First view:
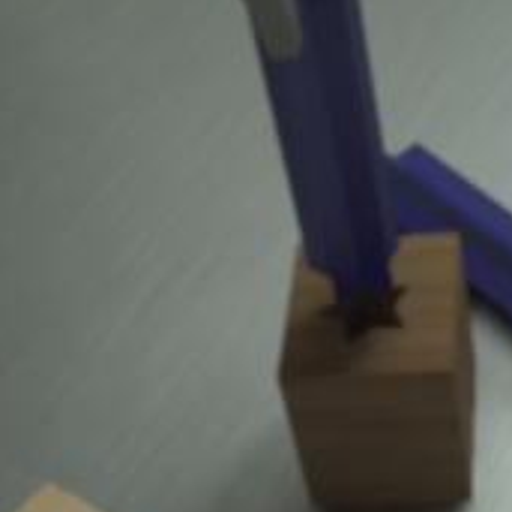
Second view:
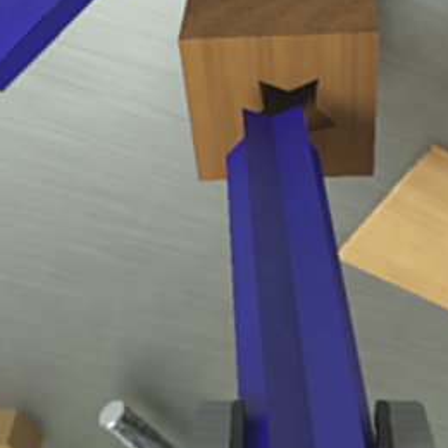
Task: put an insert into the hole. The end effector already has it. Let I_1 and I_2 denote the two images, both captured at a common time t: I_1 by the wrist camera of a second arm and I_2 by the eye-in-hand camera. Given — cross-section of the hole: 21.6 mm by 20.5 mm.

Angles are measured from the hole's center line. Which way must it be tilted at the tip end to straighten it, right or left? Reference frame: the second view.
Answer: right
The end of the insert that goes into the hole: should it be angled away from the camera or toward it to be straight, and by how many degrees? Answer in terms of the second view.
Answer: Toward the camera, 2°
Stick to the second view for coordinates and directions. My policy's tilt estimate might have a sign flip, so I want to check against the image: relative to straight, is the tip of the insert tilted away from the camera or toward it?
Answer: The tip is tilted away from the camera.
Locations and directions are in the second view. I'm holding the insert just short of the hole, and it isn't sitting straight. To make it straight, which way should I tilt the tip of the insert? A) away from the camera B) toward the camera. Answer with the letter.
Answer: B
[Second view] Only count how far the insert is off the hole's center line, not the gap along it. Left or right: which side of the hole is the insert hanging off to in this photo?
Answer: left
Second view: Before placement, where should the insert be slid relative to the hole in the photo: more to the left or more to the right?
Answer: It should be slid more to the right.
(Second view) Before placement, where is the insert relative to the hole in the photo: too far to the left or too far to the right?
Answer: It's too far to the left.
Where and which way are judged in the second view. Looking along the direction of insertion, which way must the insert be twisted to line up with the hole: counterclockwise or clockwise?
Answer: counterclockwise
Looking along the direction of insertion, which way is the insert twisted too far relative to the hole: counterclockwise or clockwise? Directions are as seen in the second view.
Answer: clockwise
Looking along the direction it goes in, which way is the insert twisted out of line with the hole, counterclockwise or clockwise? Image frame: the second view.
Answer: It's twisted 3° clockwise out of line.
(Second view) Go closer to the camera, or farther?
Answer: Closer.
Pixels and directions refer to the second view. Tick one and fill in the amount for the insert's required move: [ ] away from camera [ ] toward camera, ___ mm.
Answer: Toward camera, 1 mm
